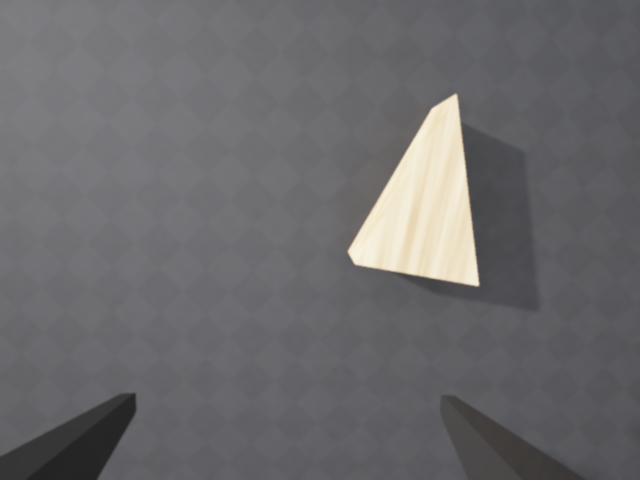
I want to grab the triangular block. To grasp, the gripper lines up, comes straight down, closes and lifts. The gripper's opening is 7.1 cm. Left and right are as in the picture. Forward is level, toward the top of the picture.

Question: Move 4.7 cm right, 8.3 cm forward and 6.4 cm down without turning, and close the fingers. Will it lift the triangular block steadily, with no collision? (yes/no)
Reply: yes

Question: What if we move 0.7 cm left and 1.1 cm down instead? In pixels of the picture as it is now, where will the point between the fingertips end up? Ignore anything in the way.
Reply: [263, 381]

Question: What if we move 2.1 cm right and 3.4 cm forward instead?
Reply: [380, 257]

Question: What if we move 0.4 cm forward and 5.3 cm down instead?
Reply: [296, 316]

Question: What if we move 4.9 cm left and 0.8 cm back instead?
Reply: [79, 438]
